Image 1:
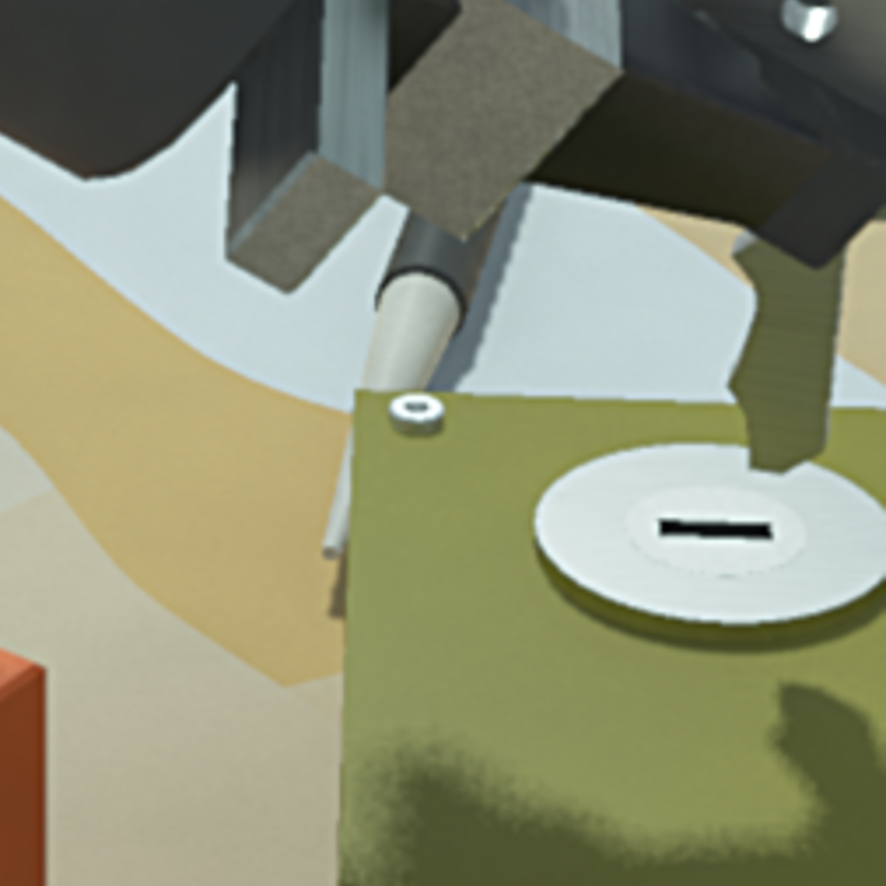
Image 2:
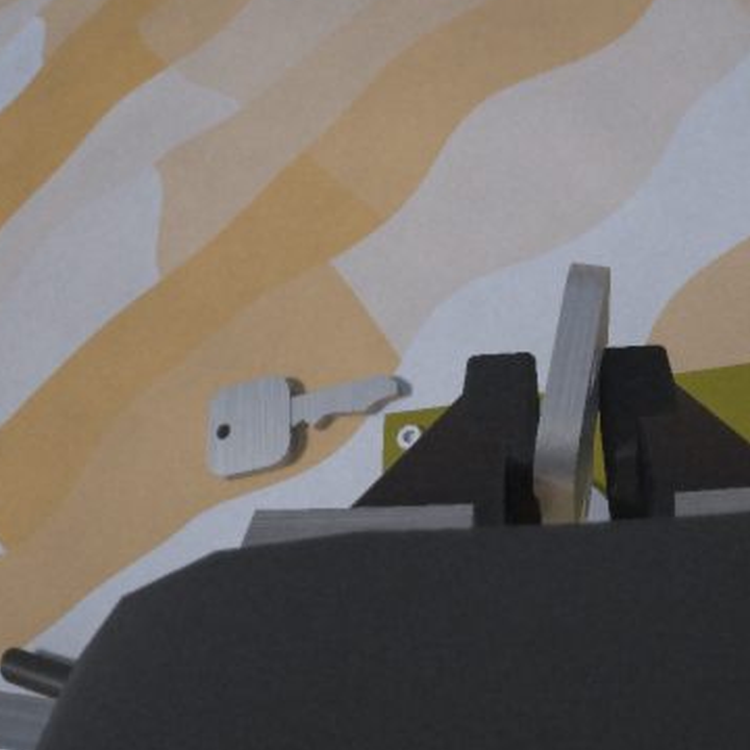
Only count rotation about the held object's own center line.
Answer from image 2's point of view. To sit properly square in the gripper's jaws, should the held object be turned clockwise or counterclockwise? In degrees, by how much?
counterclockwise, 12°
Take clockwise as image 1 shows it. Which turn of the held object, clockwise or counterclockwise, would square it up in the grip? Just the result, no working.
counterclockwise
